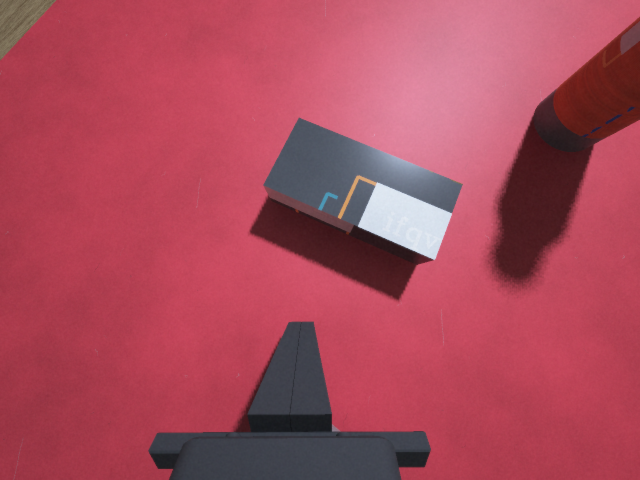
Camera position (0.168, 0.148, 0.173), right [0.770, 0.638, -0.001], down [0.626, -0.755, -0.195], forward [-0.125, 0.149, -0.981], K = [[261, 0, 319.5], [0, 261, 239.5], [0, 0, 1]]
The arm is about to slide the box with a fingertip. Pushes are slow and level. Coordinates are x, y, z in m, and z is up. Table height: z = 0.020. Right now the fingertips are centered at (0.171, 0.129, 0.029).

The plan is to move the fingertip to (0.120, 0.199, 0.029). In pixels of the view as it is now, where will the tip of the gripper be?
(311, 172)

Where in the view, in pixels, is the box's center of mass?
(359, 193)

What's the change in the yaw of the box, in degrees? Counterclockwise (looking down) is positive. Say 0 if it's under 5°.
-29

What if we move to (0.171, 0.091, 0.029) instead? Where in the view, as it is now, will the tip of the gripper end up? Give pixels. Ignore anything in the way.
(254, 383)

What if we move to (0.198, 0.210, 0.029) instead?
(431, 240)

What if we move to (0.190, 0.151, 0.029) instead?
(354, 314)

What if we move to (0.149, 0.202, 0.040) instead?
(356, 190)
